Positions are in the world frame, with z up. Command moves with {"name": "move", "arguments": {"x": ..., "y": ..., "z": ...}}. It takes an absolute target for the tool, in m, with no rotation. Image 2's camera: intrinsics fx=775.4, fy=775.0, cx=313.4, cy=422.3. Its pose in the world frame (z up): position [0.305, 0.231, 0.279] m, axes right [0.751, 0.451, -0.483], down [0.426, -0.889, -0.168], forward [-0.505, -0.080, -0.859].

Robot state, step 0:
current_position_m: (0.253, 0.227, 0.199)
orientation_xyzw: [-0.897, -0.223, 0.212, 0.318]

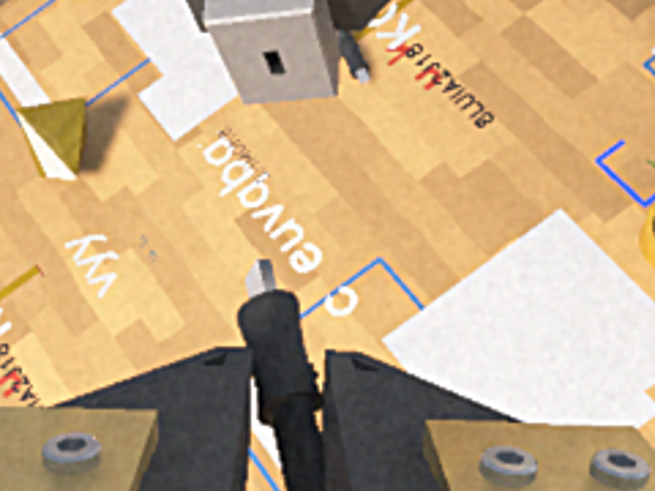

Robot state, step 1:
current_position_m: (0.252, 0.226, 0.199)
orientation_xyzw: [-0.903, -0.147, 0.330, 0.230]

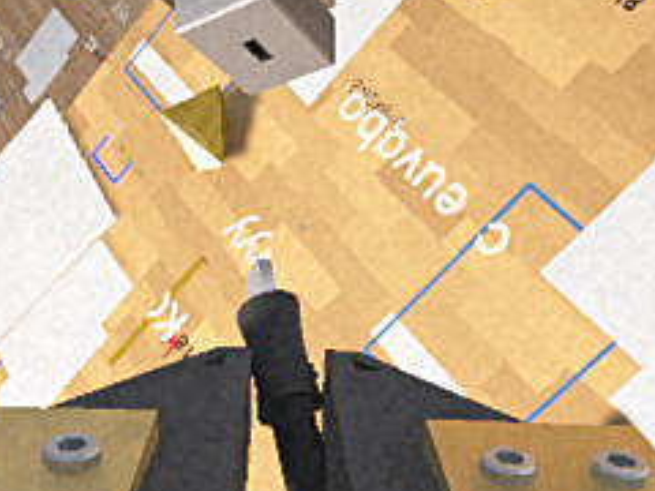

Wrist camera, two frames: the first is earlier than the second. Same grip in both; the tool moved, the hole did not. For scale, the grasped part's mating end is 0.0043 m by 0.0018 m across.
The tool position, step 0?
(0.253, 0.227, 0.199)
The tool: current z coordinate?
0.199 m
